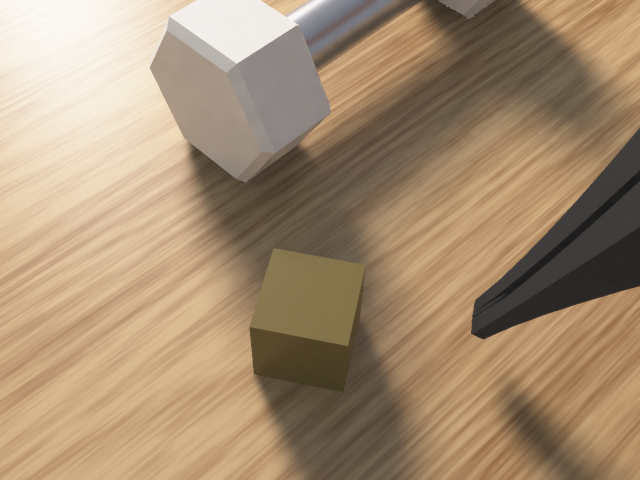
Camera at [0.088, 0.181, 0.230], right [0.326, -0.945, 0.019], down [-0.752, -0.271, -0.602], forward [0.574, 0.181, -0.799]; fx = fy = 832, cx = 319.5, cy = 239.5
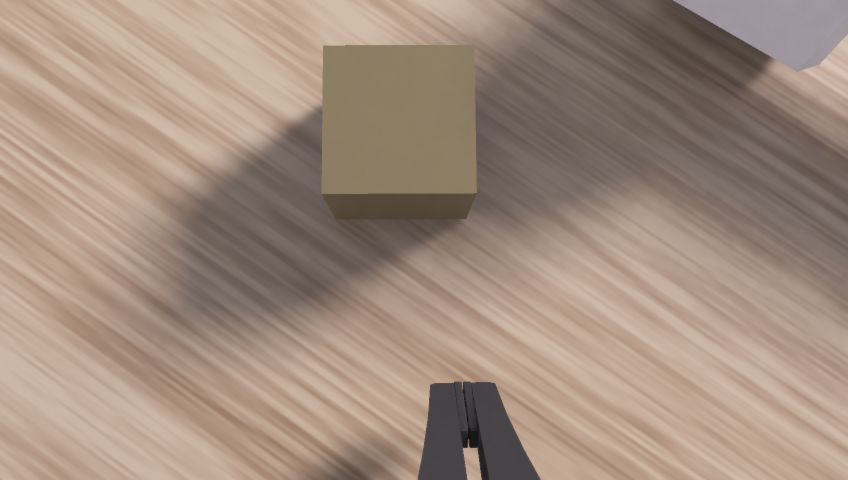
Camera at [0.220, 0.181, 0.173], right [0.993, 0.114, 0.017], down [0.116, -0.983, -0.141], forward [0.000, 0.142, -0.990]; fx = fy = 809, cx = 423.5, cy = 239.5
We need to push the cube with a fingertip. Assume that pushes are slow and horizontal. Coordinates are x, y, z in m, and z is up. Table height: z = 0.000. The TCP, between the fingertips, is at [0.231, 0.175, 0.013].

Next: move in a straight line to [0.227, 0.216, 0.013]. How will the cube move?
It slides, and turns counterclockwise by about 15° (seen from above).

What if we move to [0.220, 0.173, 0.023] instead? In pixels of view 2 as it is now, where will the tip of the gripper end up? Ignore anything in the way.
[406, 395]
